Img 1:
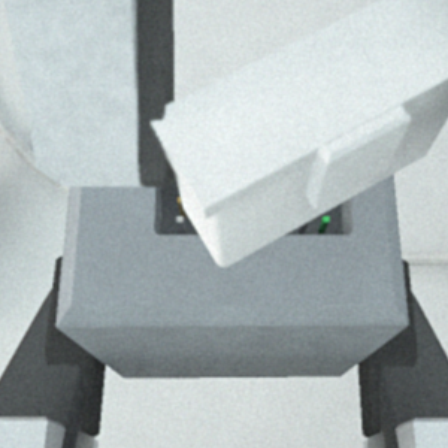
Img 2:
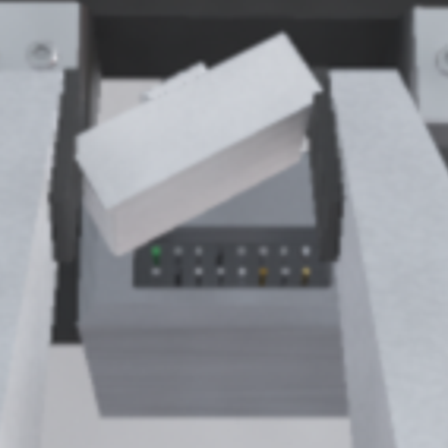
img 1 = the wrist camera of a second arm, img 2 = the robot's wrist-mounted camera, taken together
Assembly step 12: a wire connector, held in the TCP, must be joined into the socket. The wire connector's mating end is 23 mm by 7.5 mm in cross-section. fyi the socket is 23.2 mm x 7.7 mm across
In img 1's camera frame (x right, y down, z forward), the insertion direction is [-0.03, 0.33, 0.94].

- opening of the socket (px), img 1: (253, 204)
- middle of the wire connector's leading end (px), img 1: (307, 178)
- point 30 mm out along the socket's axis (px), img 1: (268, 39)
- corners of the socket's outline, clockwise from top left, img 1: (156, 174), (349, 175), (353, 235), (153, 235)
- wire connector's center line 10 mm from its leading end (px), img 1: (319, 123)
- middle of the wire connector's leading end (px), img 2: (193, 180)
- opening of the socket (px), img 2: (231, 256)
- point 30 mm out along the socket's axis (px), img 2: (240, 152)
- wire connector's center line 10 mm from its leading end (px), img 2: (195, 142)
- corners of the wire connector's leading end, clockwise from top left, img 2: (81, 200), (266, 105), (302, 160), (115, 259)
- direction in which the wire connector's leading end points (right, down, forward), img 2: [-0.03, 0.44, 0.90]
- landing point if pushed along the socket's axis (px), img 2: (192, 227)
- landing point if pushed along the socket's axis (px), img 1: (293, 232)
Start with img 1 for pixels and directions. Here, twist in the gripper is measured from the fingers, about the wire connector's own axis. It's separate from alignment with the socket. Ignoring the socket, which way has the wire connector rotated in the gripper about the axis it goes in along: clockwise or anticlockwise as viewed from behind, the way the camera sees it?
anticlockwise
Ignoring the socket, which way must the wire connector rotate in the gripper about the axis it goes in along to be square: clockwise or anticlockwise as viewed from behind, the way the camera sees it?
clockwise
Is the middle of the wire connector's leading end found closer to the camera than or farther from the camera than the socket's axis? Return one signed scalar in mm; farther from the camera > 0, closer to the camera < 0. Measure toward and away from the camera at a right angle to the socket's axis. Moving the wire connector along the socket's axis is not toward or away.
-3
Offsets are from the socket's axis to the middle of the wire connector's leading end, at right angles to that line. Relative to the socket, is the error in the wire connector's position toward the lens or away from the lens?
Toward the lens
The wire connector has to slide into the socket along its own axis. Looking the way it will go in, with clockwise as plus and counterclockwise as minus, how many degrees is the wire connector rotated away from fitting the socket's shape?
-30°
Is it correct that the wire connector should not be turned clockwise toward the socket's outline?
No
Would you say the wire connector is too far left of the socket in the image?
No
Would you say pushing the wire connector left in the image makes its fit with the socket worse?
No
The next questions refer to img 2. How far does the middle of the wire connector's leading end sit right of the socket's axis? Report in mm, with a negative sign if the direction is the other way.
-5
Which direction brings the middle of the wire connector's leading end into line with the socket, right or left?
right
